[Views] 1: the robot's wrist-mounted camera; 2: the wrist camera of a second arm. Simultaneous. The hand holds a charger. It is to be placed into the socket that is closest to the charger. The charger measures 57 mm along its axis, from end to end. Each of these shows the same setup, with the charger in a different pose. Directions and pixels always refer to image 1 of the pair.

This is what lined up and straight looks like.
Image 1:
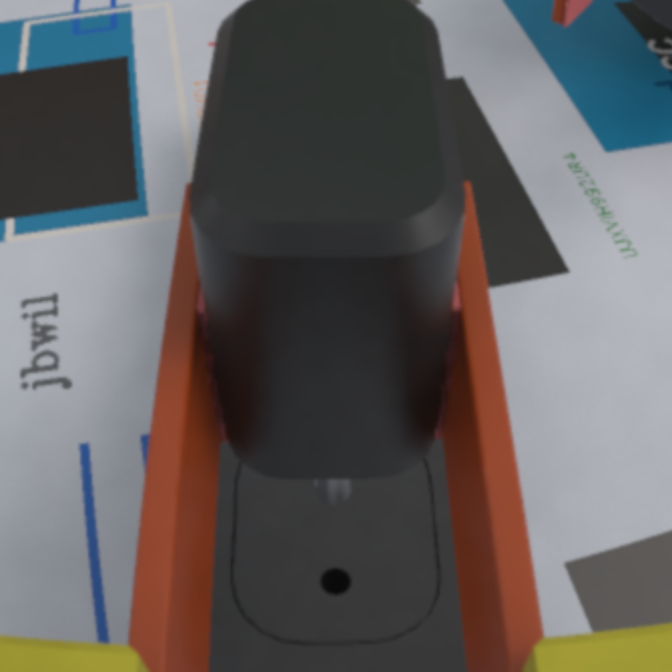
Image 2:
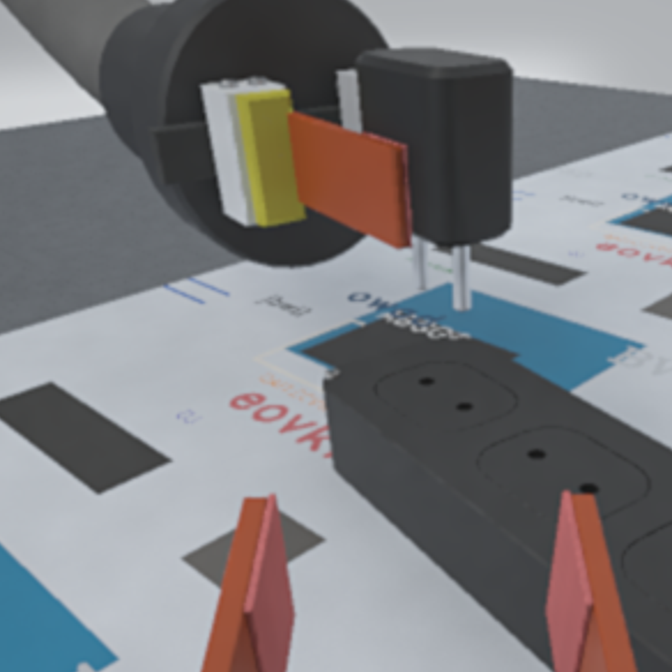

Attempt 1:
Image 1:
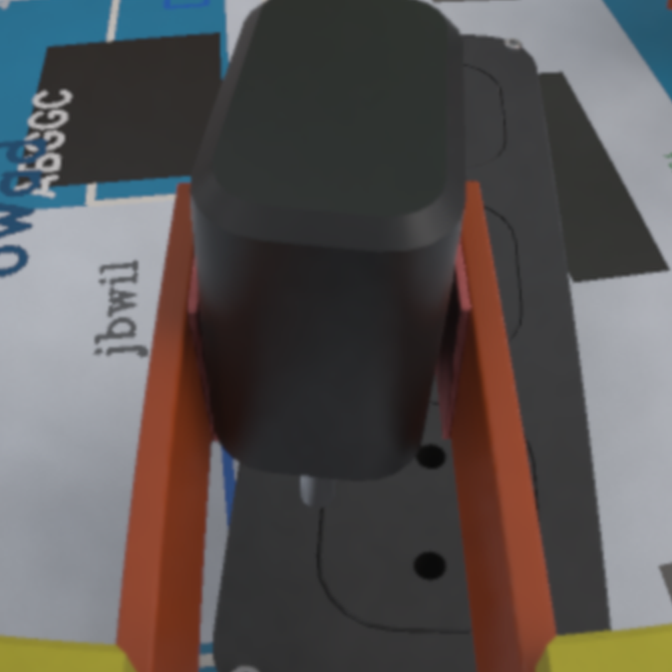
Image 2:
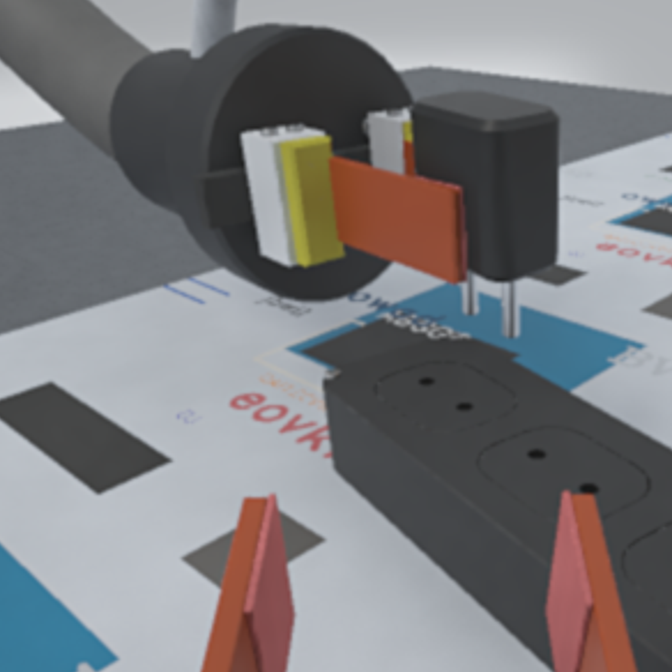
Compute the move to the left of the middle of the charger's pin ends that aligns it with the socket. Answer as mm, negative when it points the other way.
-15

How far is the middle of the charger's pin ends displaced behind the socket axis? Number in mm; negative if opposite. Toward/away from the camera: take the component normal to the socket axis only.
1

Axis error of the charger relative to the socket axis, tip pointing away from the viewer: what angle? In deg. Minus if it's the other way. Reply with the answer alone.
0

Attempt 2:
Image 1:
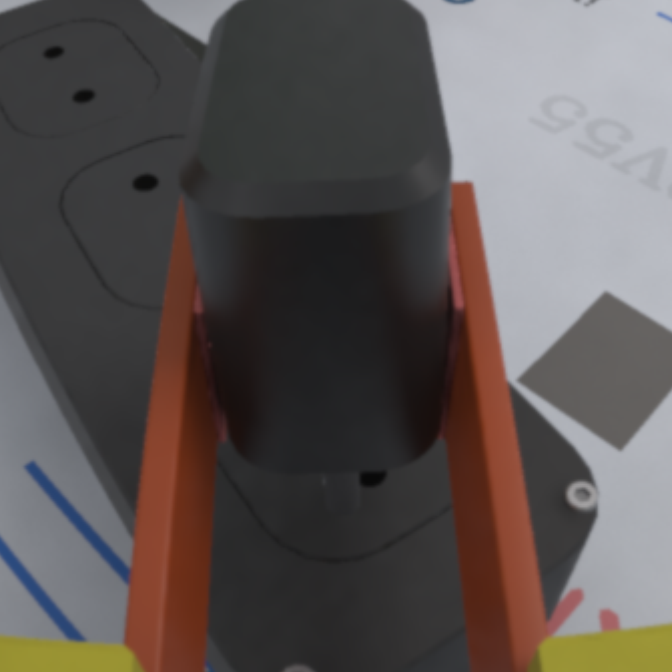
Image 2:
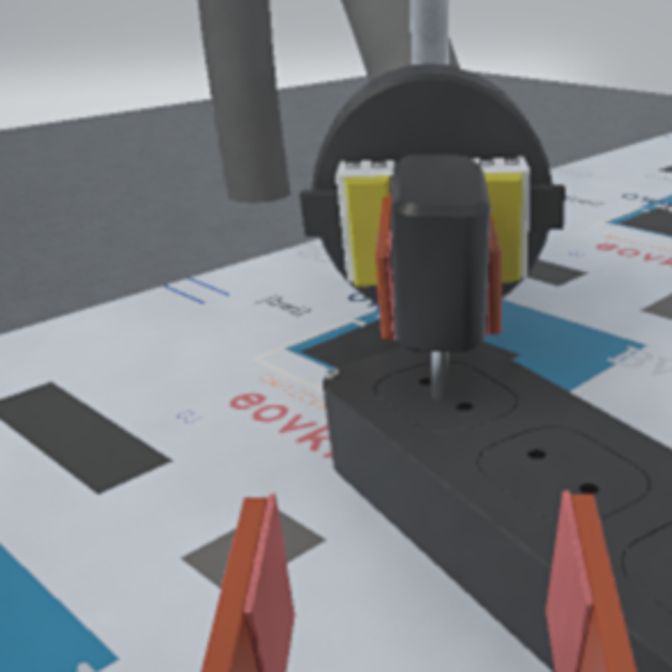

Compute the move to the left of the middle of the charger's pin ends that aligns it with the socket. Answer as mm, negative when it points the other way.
2

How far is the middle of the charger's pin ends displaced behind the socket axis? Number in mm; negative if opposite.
-5

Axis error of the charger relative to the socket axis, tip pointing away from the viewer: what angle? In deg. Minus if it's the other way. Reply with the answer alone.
-5

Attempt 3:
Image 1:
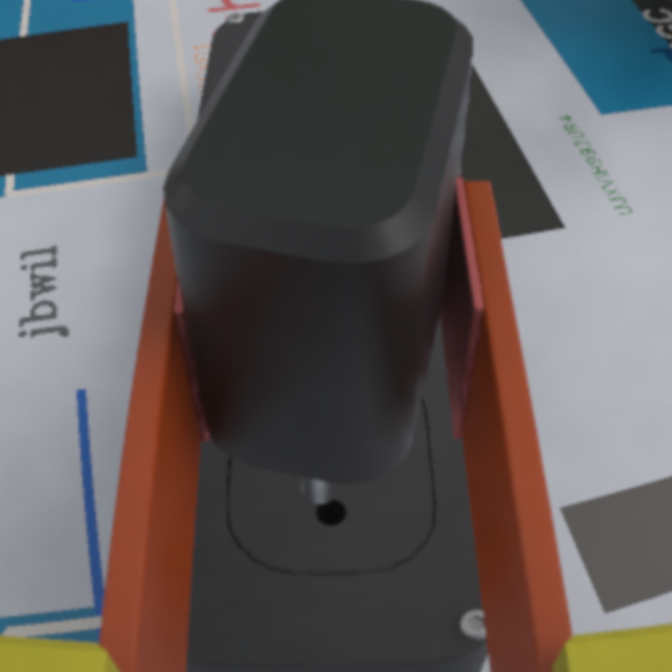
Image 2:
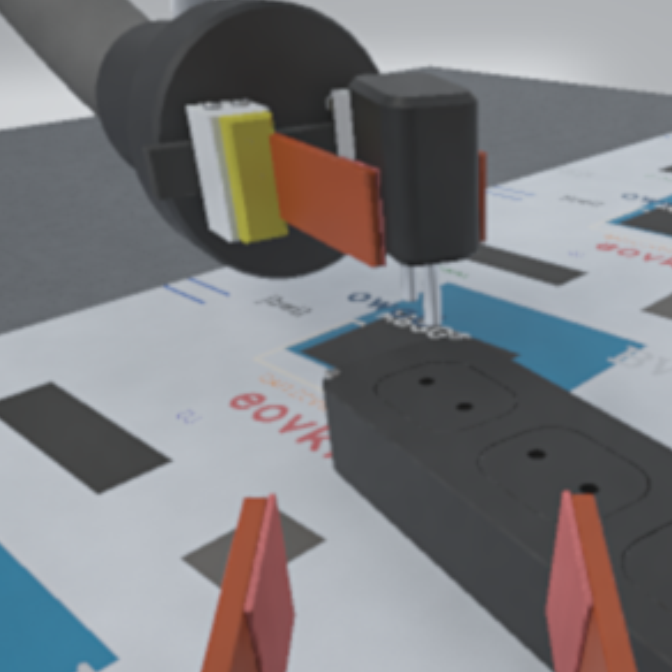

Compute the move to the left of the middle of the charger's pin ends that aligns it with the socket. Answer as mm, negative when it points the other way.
1

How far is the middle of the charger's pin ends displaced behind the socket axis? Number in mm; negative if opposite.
-9

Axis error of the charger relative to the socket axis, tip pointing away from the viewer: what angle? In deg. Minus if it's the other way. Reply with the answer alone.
0
